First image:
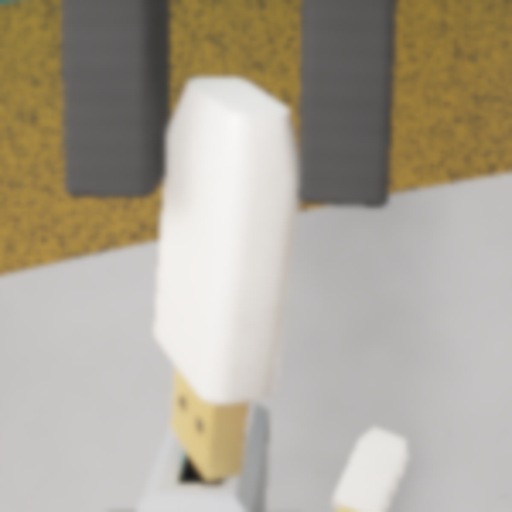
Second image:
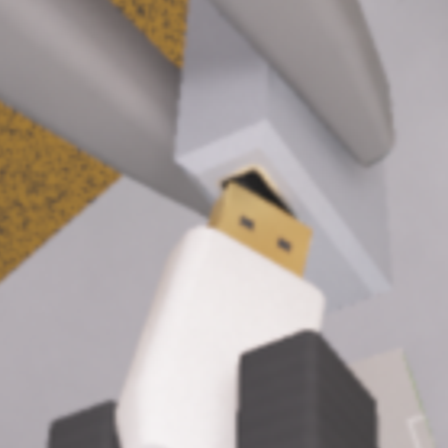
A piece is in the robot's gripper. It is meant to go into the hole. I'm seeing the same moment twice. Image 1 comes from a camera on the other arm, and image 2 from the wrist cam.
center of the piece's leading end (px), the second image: x=264, y=216
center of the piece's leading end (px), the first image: x=205, y=451
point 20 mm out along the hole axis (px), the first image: x=206, y=302
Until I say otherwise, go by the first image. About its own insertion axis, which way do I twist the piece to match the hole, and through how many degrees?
Clockwise, through 29 degrees.
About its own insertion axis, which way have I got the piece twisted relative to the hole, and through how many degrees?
Counterclockwise, through 29 degrees.
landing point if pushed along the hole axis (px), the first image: x=204, y=462
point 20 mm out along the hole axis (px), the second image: x=261, y=329
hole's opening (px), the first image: x=204, y=463
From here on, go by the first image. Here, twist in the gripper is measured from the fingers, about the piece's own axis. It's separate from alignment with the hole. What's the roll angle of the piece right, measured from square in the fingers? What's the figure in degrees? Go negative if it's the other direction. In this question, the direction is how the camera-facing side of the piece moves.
29
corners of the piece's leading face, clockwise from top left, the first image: x=169, y=428, x=203, y=423, x=242, y=476, x=206, y=482
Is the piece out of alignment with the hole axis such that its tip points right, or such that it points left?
left
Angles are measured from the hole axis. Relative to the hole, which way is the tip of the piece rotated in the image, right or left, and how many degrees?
Left, 4 degrees
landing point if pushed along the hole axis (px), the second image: x=264, y=208
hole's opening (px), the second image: x=263, y=207
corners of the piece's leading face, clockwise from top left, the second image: x=231, y=180, x=314, y=228, x=295, y=250, x=213, y=203
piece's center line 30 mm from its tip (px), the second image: x=217, y=388
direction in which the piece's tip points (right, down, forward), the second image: [0.17, -0.63, 0.76]
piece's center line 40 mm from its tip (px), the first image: x=234, y=129
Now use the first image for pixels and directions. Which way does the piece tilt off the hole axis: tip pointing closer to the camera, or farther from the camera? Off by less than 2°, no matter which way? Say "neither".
farther
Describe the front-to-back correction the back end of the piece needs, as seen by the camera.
Leaning away from the camera
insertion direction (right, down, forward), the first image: [0.01, 0.90, 0.43]
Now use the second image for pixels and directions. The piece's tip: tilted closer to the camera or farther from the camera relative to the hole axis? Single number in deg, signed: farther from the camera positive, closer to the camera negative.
5
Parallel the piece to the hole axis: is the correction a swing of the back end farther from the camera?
yes
